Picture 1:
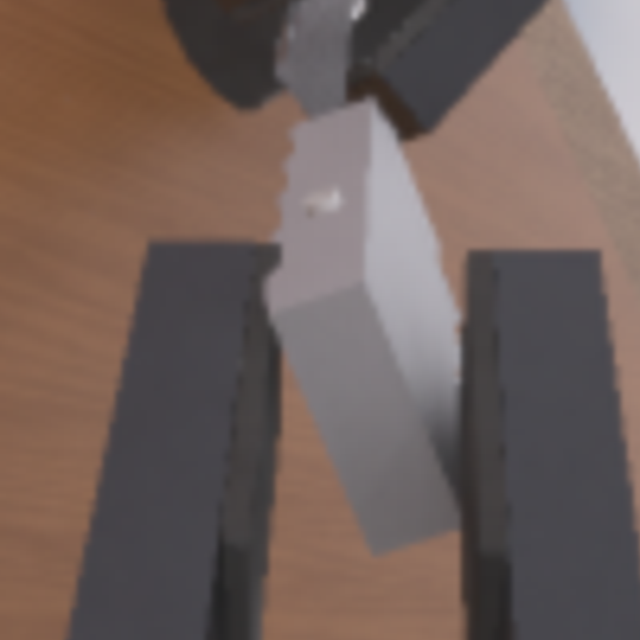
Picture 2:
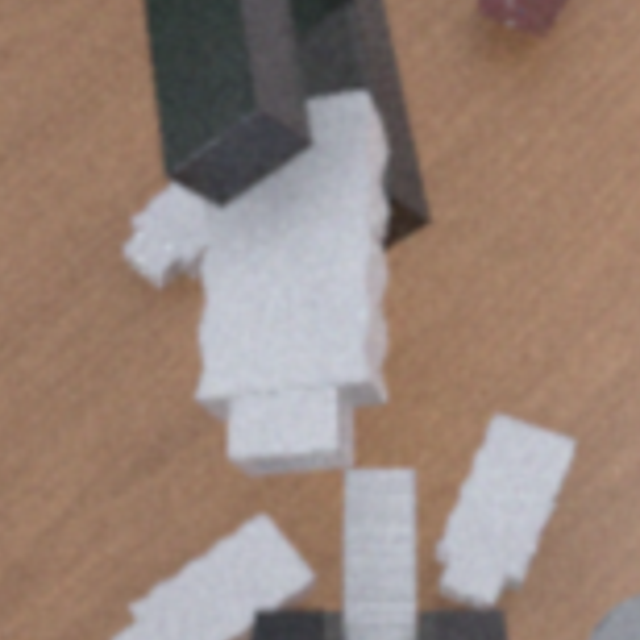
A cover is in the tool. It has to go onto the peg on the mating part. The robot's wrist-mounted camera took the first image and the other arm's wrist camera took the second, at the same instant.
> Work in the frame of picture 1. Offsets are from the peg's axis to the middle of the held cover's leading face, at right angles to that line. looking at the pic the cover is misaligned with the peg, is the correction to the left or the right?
to the left
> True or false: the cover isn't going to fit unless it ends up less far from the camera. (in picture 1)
True
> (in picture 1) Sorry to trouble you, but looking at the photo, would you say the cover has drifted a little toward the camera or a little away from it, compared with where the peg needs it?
away
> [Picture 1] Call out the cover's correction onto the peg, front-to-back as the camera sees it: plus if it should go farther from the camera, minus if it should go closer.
-9.9 mm
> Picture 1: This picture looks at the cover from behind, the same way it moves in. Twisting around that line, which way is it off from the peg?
Clockwise.
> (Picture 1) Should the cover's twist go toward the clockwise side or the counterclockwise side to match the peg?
counterclockwise
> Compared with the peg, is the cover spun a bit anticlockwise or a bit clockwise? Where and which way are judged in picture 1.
clockwise
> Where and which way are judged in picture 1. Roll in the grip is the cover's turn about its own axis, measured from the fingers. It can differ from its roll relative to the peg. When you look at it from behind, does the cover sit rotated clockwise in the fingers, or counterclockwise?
counterclockwise
